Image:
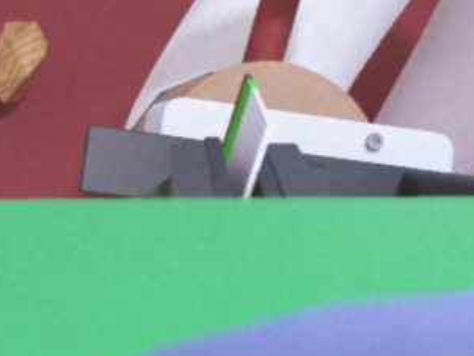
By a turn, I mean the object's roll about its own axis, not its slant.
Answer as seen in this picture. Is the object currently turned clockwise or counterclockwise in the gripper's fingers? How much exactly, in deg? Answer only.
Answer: clockwise, 17 degrees
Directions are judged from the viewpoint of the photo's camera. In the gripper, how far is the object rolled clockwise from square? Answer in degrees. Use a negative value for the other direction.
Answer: 17
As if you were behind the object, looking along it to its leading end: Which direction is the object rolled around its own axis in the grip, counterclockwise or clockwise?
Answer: clockwise
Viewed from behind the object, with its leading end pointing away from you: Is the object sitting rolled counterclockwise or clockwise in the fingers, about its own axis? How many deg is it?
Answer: clockwise, 17 degrees
